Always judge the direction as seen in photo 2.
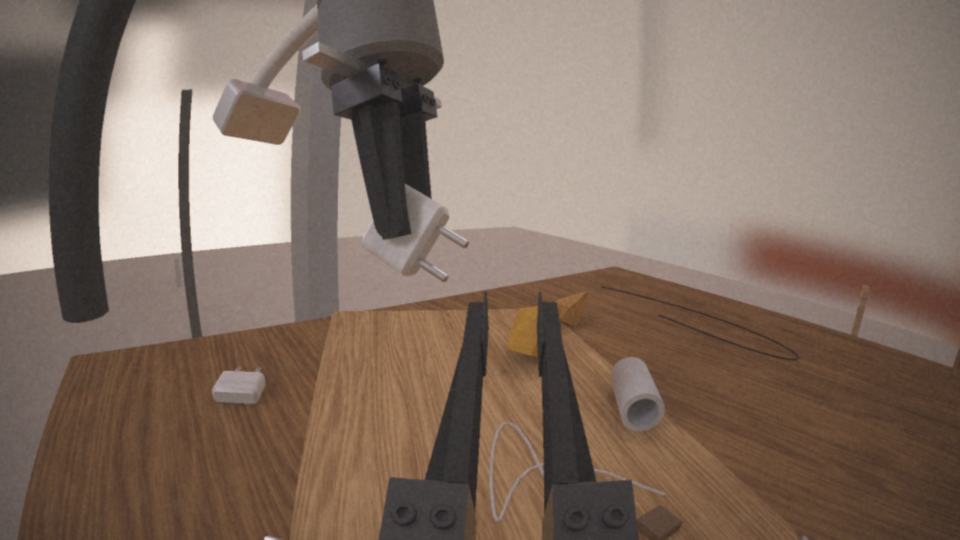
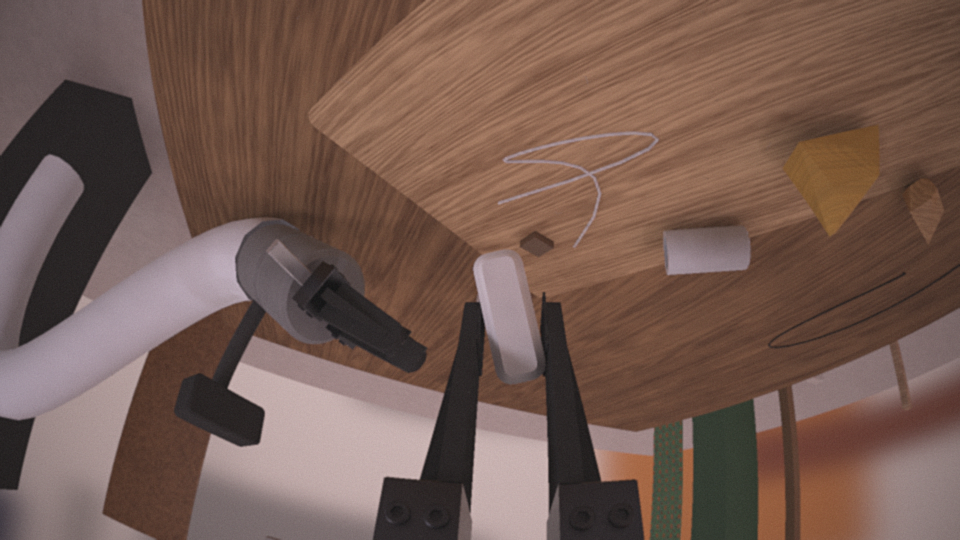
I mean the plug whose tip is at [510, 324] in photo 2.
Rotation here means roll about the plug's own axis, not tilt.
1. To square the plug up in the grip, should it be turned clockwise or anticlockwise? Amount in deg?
13 degrees clockwise
